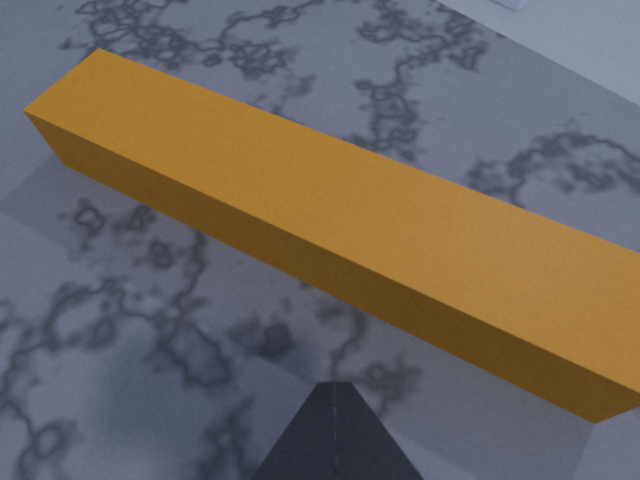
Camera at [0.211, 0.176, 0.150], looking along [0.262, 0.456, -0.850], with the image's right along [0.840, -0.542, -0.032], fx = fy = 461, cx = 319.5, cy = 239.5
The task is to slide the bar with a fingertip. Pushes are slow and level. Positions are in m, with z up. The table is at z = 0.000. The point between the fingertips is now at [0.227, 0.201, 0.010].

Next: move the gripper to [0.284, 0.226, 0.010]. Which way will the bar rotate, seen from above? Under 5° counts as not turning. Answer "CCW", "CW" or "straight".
CCW

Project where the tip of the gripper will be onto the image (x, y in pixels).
[432, 251]

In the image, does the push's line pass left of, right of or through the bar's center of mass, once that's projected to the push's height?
Right of it
